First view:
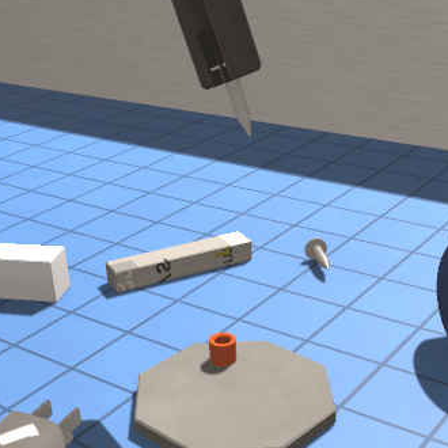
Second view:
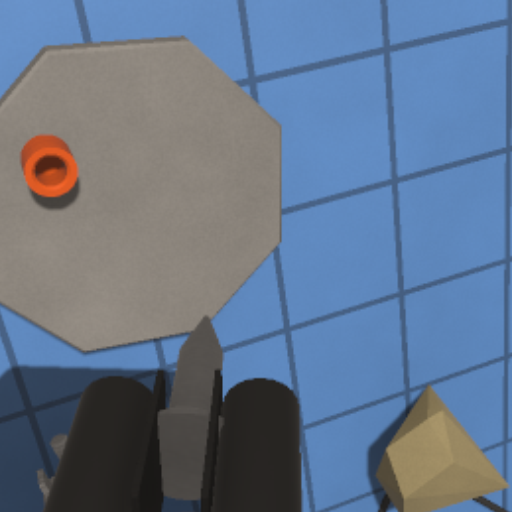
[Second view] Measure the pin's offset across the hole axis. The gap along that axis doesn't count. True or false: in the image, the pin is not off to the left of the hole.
True
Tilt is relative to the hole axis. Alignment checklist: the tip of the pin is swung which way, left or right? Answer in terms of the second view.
right
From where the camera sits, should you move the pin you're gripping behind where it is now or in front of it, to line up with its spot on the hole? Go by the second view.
Behind
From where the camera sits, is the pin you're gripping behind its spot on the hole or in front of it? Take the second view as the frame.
In front
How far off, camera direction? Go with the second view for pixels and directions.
3.9 mm too close to the camera.
